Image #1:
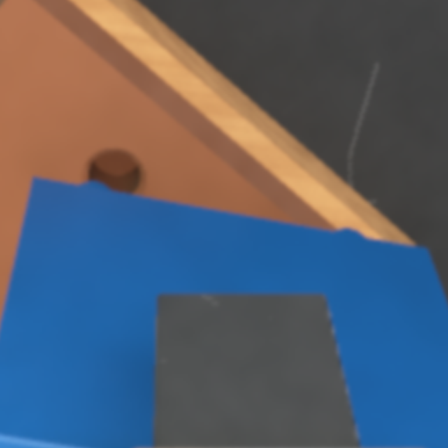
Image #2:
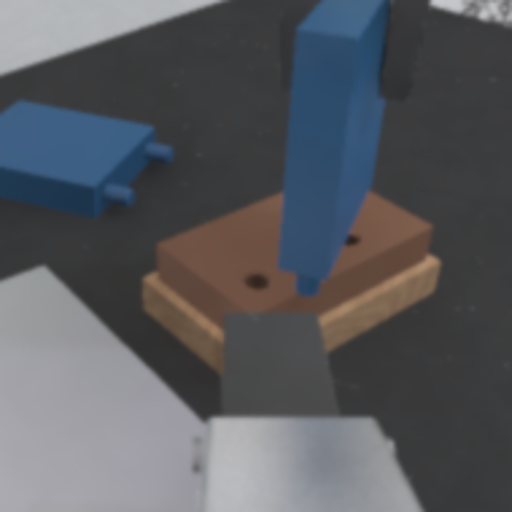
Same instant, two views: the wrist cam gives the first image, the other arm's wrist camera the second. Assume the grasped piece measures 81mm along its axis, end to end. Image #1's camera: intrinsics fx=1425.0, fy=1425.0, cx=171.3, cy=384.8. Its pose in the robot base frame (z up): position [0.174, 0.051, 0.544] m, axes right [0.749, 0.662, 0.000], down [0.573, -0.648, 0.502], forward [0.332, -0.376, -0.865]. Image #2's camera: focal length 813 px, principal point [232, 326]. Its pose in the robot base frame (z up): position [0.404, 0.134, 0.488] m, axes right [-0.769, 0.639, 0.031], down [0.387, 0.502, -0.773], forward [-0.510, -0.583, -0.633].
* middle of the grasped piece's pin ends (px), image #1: [219, 225]
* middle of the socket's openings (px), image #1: [210, 256]
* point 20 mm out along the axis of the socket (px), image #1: [213, 314]
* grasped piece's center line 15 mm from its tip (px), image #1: [222, 266]
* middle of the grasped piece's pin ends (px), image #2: [323, 256]
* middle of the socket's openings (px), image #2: [303, 258]
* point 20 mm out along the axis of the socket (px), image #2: [309, 204]
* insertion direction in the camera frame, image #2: [-0.03, 0.77, 0.63]
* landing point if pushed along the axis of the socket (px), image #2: [323, 262]
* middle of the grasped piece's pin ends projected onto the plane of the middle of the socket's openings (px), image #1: [219, 219]

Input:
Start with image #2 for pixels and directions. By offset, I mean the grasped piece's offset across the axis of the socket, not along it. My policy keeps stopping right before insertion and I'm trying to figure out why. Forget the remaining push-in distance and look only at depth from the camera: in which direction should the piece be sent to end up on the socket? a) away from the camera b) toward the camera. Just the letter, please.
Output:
a

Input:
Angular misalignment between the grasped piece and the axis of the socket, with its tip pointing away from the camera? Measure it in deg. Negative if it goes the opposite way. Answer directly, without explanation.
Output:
0

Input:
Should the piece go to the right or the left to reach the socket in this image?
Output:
The left

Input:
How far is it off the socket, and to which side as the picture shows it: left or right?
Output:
6 mm to the right

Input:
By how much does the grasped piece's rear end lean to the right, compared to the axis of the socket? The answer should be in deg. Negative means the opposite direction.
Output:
0

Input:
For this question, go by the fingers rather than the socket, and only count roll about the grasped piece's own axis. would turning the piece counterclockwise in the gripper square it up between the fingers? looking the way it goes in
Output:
yes

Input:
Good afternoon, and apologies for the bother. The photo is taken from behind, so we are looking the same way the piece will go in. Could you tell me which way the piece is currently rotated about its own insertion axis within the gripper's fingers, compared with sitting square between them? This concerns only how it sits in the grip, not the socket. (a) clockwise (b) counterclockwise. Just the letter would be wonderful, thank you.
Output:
a

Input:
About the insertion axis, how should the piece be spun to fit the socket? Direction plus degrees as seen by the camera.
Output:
CW 30°

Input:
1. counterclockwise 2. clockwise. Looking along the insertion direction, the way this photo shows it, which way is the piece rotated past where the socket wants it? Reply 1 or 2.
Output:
1

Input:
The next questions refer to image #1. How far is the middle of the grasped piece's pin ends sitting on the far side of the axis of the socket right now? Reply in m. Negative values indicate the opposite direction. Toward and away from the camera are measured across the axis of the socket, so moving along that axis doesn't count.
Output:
-0.006

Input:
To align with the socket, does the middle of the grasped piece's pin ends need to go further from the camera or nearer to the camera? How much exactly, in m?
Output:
further, 0.006 m
